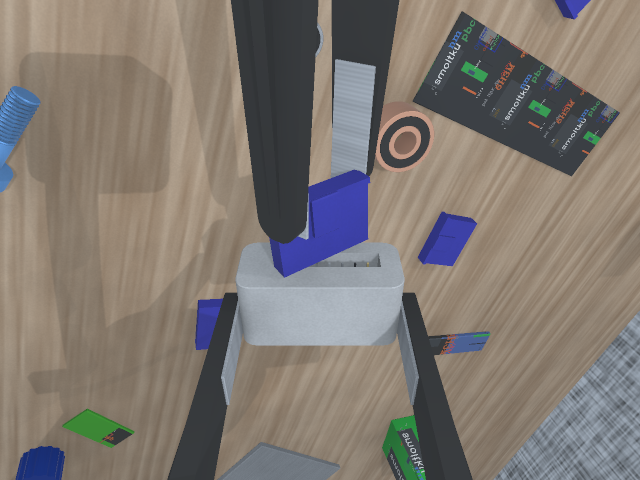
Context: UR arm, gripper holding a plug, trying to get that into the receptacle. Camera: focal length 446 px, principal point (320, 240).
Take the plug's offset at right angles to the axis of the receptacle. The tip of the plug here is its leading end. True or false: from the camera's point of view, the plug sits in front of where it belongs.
False

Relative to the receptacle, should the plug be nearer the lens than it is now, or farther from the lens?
Nearer

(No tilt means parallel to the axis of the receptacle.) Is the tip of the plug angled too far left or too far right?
Too far right

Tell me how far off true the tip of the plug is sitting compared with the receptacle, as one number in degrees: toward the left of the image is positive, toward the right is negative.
-4.0°

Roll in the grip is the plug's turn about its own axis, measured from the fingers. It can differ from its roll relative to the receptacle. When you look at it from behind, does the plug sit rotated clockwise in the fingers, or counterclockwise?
clockwise

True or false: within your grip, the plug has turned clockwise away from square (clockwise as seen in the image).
True

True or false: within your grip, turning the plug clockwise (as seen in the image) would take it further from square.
True

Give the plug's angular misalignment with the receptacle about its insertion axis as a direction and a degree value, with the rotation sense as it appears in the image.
anticlockwise 32.6 deg

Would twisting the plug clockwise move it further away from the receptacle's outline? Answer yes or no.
No

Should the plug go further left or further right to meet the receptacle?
right

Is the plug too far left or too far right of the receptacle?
left

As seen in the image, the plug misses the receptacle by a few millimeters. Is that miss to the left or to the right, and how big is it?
To the left, 2.3 mm
